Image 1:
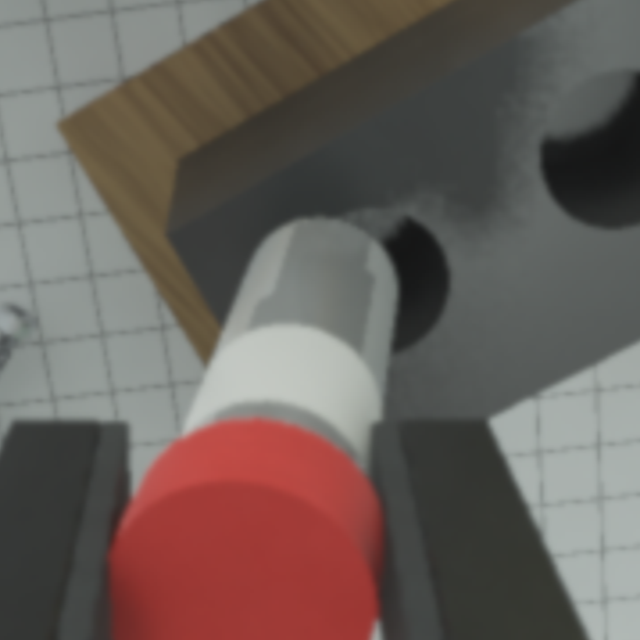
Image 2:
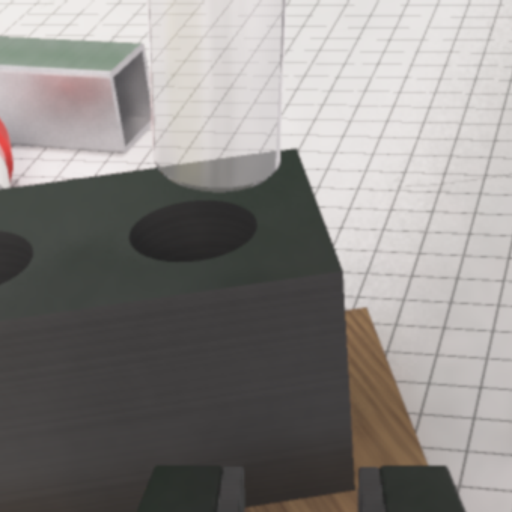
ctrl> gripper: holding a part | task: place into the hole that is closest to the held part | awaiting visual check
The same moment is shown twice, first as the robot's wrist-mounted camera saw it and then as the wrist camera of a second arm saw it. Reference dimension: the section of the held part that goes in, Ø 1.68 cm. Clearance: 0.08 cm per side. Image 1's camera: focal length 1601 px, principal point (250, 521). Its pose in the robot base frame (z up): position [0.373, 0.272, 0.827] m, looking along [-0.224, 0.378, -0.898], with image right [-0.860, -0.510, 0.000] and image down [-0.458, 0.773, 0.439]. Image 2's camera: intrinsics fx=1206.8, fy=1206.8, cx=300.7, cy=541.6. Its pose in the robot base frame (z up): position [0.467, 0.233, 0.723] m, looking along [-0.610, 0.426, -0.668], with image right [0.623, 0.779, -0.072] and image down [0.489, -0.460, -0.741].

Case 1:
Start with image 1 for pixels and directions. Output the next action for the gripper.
Swing the part's tail end 7° to the right, pivoting on its leading end. Shift the part 6 mm to the right and 5 mm away from the viewer. Then push it straight in.
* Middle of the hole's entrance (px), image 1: (373, 284)
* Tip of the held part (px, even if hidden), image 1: (321, 289)
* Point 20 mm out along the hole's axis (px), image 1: (386, 341)
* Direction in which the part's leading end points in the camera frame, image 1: [0.12, -0.45, 0.88]
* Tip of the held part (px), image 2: (216, 164)
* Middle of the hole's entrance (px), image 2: (193, 230)
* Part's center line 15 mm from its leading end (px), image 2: (216, 51)
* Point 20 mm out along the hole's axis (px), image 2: (173, 91)
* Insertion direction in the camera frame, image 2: [0.07, 0.74, 0.67]
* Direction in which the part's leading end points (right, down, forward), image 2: [-0.05, 0.72, 0.69]
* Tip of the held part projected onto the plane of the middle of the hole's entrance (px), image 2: (226, 246)
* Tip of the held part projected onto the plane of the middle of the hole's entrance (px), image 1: (317, 257)
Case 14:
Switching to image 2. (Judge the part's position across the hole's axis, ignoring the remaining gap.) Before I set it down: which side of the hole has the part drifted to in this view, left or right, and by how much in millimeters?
Right, 4 millimeters
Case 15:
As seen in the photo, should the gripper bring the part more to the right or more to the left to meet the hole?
It should bring it more to the left.
